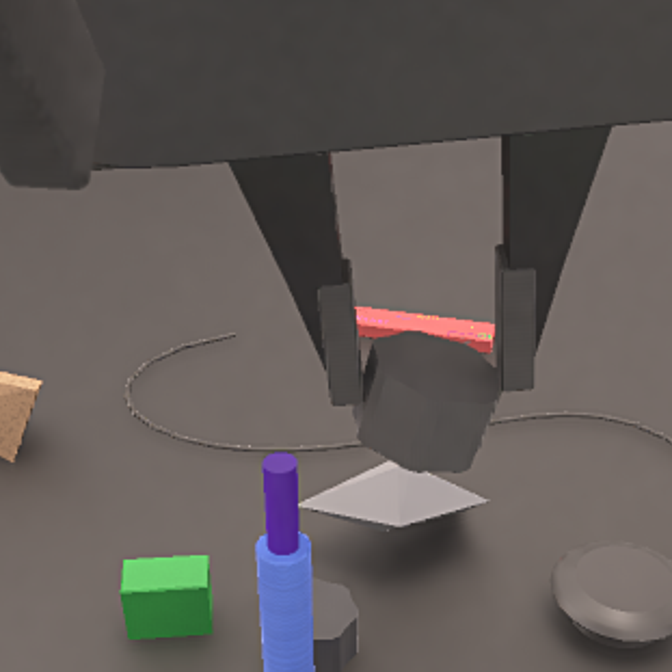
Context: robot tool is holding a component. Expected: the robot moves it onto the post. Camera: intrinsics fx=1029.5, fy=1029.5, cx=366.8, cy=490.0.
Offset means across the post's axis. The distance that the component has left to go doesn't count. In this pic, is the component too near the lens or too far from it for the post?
Too far

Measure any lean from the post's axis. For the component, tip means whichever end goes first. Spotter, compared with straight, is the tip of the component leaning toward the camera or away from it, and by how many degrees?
Toward the camera, 2°

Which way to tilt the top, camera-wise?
Toward the camera.

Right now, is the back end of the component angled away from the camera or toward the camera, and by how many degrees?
Away from the camera, 2 degrees

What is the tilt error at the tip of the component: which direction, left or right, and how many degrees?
Left, 14°

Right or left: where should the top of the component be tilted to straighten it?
left

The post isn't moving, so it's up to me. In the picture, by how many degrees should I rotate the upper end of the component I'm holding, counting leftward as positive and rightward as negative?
14°

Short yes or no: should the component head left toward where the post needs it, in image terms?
Yes
